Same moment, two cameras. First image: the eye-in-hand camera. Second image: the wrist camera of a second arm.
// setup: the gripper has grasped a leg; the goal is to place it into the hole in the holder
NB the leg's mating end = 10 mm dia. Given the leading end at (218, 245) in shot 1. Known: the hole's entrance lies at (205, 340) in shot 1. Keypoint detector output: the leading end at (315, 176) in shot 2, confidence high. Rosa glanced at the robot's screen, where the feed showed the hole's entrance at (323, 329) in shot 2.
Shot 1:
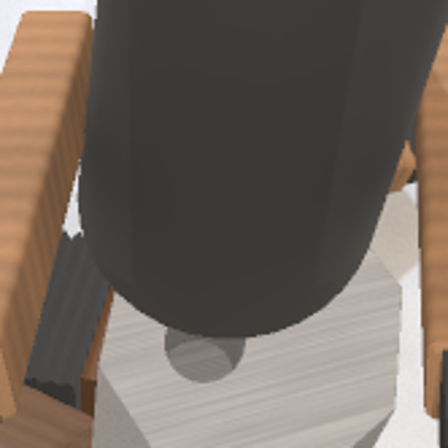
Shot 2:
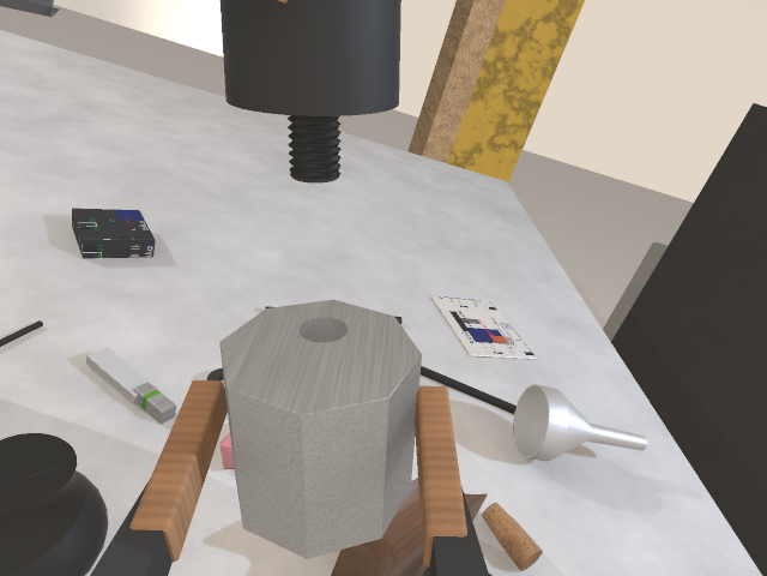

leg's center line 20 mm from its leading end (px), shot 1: (237, 159)
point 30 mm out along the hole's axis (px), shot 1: (228, 242)
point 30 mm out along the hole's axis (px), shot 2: (321, 197)
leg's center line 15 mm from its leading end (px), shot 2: (313, 95)
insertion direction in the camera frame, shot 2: [-0.04, 0.89, 0.46]
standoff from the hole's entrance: 34 mm
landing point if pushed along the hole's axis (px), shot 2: (318, 324)
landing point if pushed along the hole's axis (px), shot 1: (193, 356)
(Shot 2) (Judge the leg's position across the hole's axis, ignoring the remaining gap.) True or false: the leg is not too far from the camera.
False
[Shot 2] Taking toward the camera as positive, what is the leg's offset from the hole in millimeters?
-2 mm
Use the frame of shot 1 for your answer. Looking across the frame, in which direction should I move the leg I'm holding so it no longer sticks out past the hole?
To the right.
